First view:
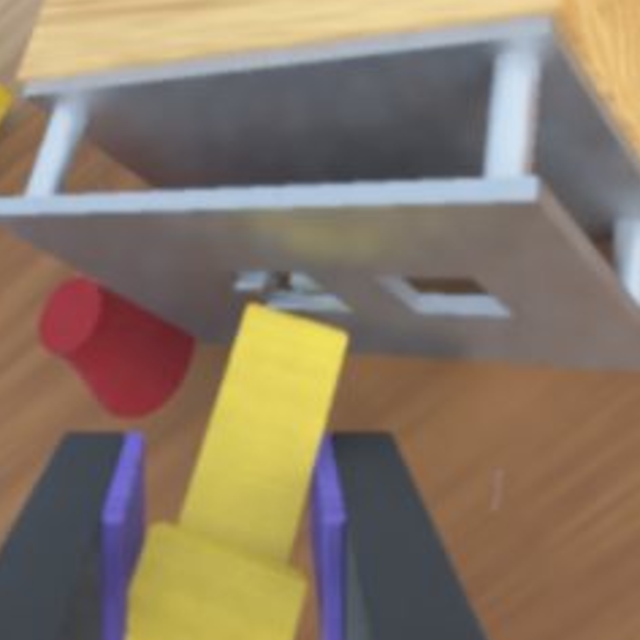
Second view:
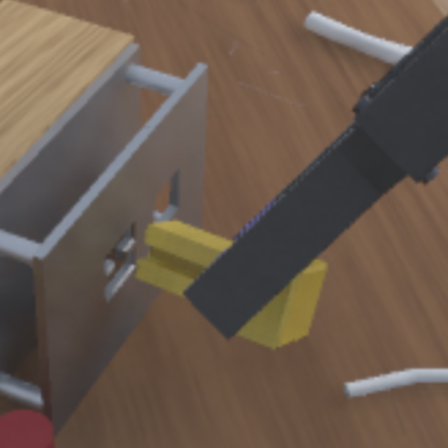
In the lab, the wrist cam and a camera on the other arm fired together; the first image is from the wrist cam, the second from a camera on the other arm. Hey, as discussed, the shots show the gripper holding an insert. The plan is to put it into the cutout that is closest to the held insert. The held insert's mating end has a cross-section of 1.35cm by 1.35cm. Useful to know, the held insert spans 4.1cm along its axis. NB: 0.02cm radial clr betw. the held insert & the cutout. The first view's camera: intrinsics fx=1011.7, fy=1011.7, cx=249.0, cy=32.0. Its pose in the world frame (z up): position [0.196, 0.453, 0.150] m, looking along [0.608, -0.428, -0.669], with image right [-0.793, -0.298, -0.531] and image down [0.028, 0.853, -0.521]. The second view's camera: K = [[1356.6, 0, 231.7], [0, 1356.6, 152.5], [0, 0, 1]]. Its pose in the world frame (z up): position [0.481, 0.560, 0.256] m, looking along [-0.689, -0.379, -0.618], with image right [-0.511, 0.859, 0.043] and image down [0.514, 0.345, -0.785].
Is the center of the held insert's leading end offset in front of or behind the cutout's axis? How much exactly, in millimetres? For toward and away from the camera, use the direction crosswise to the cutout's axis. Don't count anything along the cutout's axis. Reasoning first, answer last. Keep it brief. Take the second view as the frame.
The second view: tip at (153, 247), cutout at (120, 262)
The first view: tip at (297, 328), cutout at (282, 291)
Let g be the gap along the axis, d the offset away from the second view's camera, and s the offset downward in the second view
s ≈ -5.9 mm
In the second view it looks 6.3 mm out along the axis: 0.94 g + 0.35 d = 6.3
In the first view it looks 3.0 mm across the axis (right is positive): 0.98 d - 0.2 s = 3.0
Solving: g = 6.0 mm, d = 1.9 mm
So: 1.9 mm behind
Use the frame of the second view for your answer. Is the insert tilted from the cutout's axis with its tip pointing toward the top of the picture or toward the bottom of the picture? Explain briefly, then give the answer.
Tip at (153, 247)
30 mm back along its center line: (261, 289)
If it were straight, that would be at (266, 286)
The difference has a component of 4.4 px toward the bottom of the picture
At about 4.26 px/mm, that's 4.4 / 4.26 = 1.0 mm
Its tail end leans asin(1.0 / 30) = 2° that way, so its tip points toward the top of the picture
So: Up
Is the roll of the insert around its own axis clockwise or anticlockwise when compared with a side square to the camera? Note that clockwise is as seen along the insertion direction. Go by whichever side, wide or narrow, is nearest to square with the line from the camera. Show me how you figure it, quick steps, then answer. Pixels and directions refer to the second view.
Across its tip, its midline runs from (146, 271) to (160, 223)
Square to the camera, that would run from (144, 271) to (162, 223)
So it's rolled about 14° anticlockwise
So: Anticlockwise
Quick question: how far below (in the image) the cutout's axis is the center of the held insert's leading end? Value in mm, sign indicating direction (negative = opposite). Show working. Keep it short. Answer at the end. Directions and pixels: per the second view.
Tip at (153, 247), cutout at (120, 262)
Gap along the axis ≈ 6.0 mm
Pushed straight in, it lands at (131, 239)
Its miss has a component of 24.4 px toward the top of the picture
Scale that way ≈ 4.12 px/mm
Offset = 24.4 / 4.12 = 5.9 mm
So: -5.9
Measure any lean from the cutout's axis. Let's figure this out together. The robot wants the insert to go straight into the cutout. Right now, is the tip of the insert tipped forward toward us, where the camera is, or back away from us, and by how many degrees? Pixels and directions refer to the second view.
Back away from us, 5 degrees.
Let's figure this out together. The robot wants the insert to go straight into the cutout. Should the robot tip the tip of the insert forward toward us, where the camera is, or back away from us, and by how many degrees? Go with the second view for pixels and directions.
Forward toward us, 5 degrees.
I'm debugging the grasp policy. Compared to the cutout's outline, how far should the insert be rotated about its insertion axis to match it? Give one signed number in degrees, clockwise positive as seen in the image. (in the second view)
-32°
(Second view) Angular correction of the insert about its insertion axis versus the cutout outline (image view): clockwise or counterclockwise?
counterclockwise
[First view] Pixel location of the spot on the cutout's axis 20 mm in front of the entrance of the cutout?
(253, 436)
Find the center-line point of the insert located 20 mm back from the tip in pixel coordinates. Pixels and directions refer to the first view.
(252, 481)
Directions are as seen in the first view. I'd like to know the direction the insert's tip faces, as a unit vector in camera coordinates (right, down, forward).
[0.30, -0.83, 0.47]
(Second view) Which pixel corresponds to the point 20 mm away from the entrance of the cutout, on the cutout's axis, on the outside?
(194, 288)
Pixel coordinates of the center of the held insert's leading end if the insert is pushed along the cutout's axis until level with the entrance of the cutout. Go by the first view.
(305, 285)
